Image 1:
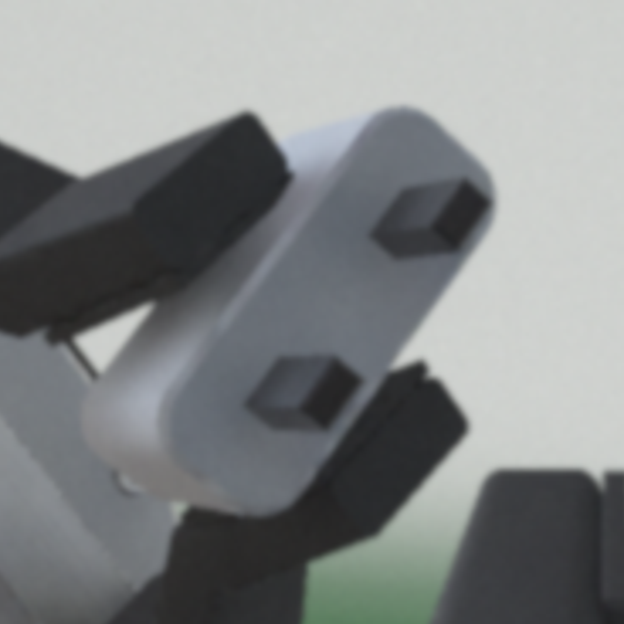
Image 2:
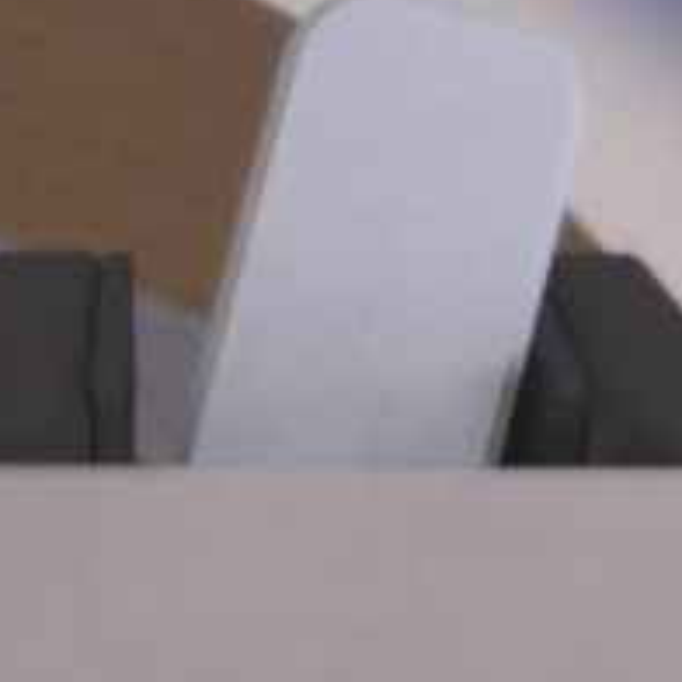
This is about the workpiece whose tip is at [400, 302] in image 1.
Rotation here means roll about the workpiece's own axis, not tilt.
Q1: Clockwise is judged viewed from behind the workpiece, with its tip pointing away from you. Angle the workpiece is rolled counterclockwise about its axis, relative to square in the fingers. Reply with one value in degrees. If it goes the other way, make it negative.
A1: -15

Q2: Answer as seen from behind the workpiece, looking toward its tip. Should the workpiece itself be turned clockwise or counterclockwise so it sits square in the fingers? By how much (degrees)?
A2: counterclockwise, 15°

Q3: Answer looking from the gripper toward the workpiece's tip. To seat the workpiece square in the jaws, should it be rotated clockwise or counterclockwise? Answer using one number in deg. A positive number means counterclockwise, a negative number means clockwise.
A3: 15

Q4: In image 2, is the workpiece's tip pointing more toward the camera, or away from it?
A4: away

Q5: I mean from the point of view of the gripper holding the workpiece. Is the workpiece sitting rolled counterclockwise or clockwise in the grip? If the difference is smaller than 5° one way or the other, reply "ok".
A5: clockwise
